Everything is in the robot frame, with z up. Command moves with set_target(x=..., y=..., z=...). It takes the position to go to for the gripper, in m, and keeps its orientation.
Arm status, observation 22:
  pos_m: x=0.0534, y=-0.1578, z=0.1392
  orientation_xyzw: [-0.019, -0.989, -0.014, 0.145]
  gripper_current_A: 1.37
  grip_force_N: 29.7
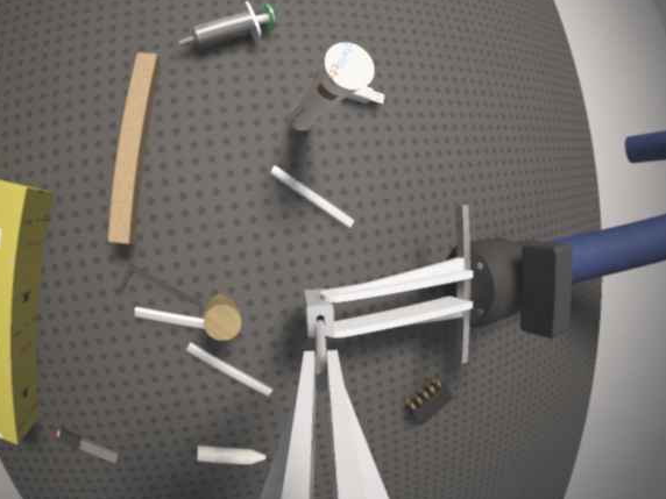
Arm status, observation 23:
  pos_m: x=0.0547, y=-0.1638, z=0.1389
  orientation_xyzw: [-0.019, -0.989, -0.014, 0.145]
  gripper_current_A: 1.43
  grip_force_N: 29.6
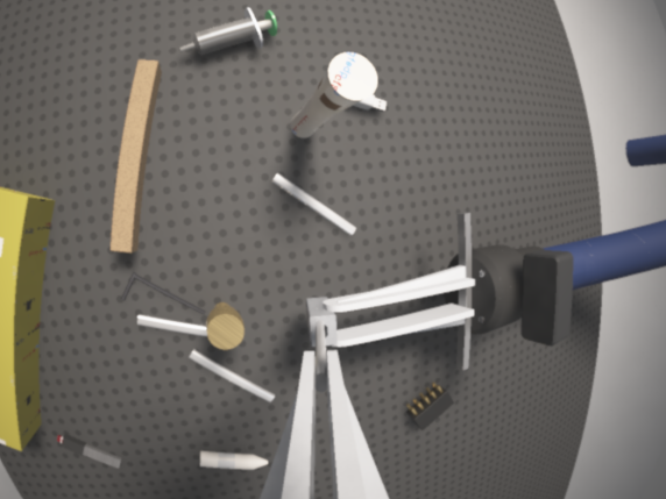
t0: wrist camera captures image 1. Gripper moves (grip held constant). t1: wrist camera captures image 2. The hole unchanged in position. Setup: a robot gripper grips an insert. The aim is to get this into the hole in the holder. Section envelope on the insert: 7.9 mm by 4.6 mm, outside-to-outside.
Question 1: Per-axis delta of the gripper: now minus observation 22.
x=0.0013, y=-0.0060, z=-0.0003
